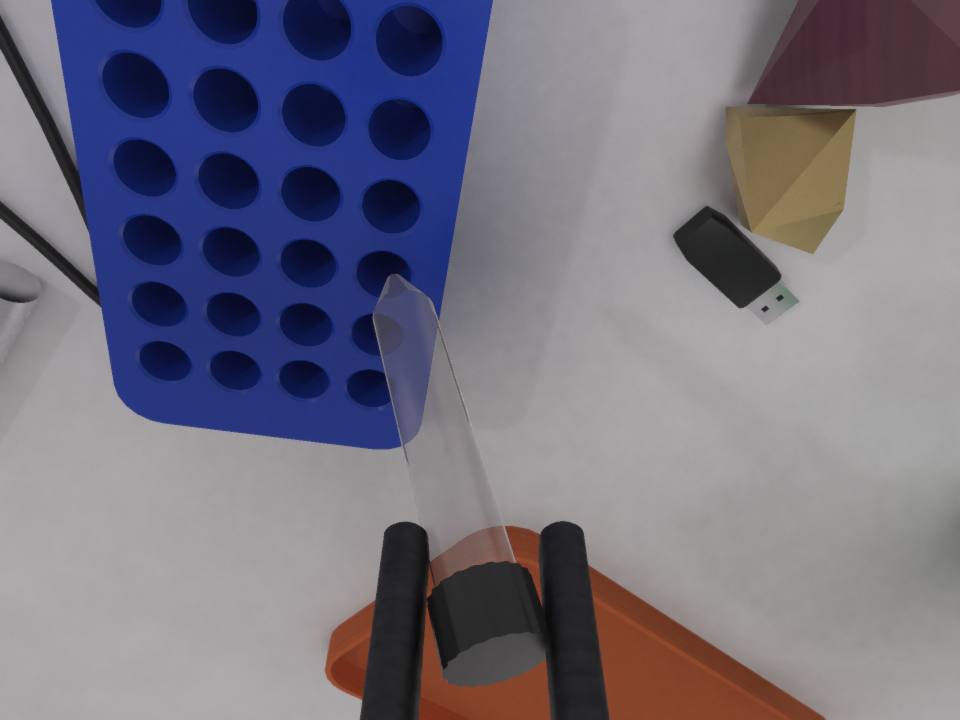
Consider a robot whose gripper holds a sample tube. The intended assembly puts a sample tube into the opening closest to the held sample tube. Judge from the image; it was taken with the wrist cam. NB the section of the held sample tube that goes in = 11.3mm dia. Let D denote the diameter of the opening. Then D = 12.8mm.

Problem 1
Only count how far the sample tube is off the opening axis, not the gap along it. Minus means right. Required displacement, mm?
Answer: 3 mm

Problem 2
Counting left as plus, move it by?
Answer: 3 mm

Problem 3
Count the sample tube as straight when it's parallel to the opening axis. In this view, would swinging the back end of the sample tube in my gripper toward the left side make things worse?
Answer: No

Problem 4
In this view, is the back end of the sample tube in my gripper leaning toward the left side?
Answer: No

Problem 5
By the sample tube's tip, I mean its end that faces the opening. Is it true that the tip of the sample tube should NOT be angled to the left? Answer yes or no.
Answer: yes

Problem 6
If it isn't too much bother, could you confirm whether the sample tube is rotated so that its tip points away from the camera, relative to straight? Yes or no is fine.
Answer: No

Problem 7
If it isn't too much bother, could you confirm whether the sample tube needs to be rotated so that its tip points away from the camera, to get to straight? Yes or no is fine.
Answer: Yes
